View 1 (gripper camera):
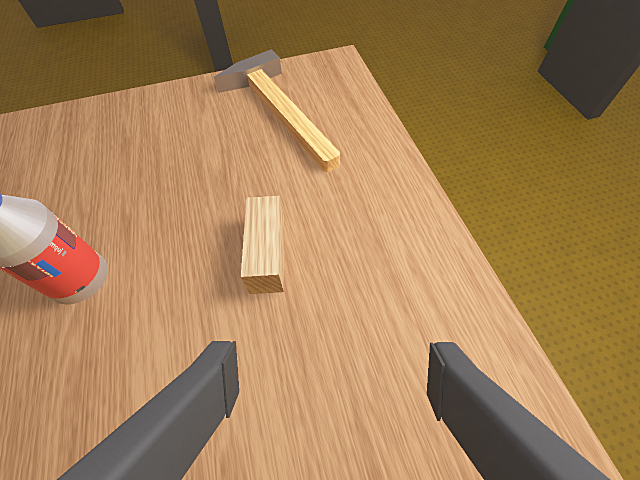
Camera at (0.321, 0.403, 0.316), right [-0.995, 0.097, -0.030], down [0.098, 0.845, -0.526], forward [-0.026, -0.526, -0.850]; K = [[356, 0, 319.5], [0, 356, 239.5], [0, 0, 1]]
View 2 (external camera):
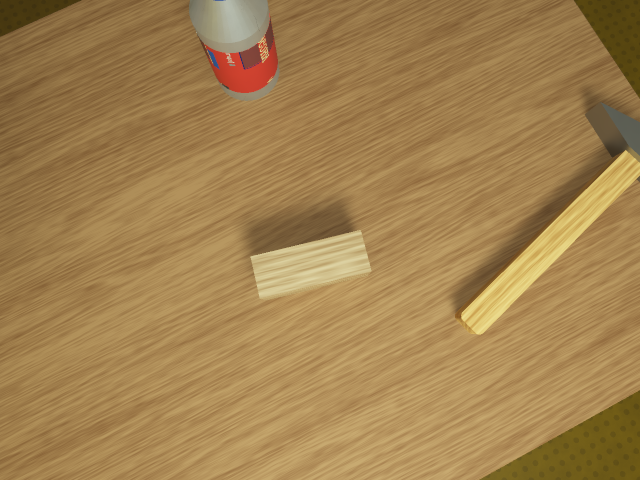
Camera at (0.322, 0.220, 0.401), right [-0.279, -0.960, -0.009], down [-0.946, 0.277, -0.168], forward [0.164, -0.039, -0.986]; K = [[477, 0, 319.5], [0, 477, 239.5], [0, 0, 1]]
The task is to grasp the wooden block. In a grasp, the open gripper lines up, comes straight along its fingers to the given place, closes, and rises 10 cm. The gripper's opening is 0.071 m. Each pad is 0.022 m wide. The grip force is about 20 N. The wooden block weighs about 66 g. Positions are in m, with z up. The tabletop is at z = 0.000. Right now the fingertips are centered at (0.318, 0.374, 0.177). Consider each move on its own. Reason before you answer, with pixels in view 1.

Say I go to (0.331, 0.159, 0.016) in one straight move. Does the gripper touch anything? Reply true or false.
Path of the gripper's tip: (332, 367) to (297, 195)
Height above the table: 0.177 m to 0.016 m
After 0.220 m, a finger hits the wooden block at (254, 219).
Answer: true

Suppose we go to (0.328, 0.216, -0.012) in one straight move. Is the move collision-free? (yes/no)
Path of the gripper's tip: (332, 367) to (305, 254)
Height above the table: 0.177 m to -0.012 m
After 0.176 m, a finger hits the wooden block at (256, 275).
Answer: no

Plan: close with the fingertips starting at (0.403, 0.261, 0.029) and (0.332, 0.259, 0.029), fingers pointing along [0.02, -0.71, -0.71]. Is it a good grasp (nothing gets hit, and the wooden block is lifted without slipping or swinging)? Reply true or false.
Open fingertips: (222, 283) and (302, 273)
Their height above the table: 0.029 m
Way in: clear.
The fingers overlap it by 0.007 m from their tips.
Width at the pads: 0.033 m
Once gripped, the pads press on it head-on.
Weight: about 66 g
Center of mass: (264, 243)
The pads can hold that.
Answer: true

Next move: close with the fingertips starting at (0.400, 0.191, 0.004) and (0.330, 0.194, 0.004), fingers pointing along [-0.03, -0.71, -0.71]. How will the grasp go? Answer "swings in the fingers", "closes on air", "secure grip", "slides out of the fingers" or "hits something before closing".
Open fingertips: (234, 232) and (301, 228)
Their height above the table: 0.004 m
Way in: a finger hits the table at (226, 244).
Answer: hits something before closing
